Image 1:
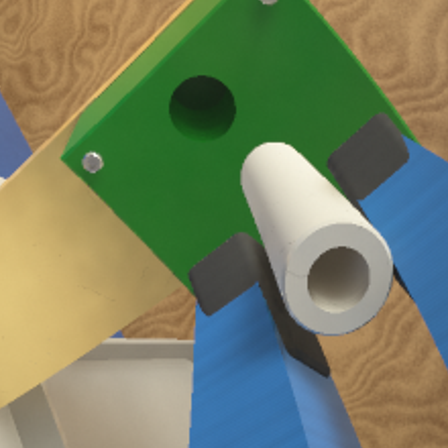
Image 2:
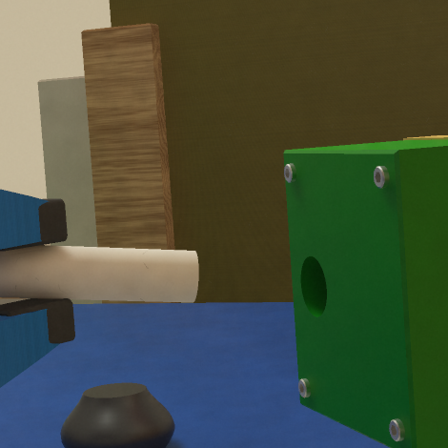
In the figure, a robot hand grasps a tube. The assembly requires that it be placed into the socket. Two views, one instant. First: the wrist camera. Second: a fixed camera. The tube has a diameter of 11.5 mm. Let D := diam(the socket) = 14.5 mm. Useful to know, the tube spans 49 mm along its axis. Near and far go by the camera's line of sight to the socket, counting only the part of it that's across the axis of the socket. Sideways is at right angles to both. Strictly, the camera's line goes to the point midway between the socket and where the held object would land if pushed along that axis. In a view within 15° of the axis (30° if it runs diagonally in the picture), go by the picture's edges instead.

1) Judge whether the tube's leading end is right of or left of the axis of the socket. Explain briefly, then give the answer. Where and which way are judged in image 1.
Tip at (274, 177), socket at (202, 109)
Gap along the axis ≈ 32.8 mm
Pushed straight in, it lands at (253, 117)
Its miss has a component of 47.7 px right
Scale that way ≈ 4.6 px/mm
Offset = 47.7 / 4.6 = 10.4 mm
Answer: Right
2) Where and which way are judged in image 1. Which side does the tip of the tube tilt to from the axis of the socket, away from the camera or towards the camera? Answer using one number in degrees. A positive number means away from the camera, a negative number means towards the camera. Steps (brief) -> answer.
Tip at (274, 177)
30 mm back along its center line: (305, 225)
If it were straight, that would be at (301, 270)
The difference has a component of 41.1 px towards the camera
At about 7.27 px/mm, that's 41.1 / 7.27 = 5.7 mm
Its tail end leans asin(5.7 / 30) = 11° that way, so its tip points away from the camera
Answer: +11
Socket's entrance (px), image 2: (313, 286)
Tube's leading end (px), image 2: (193, 276)
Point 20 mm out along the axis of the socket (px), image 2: (235, 296)
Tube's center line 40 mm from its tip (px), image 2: (8, 270)
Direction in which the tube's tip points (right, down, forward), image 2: [0.97, 0.05, 0.23]
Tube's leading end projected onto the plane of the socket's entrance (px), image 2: (327, 260)
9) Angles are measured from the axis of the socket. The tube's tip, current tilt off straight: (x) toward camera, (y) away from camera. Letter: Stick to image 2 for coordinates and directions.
x
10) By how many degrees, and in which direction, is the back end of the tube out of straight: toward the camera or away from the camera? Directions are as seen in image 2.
7°, away from the camera
